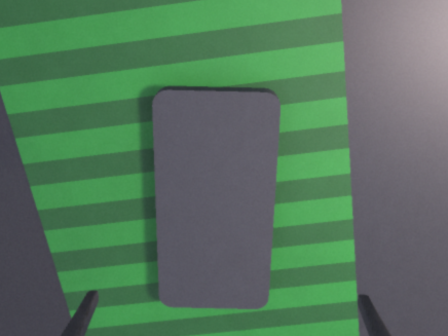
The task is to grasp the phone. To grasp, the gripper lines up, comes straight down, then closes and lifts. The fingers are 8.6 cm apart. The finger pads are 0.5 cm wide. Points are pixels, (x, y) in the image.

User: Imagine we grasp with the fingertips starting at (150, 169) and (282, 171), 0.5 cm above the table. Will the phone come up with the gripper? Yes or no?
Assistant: Yes
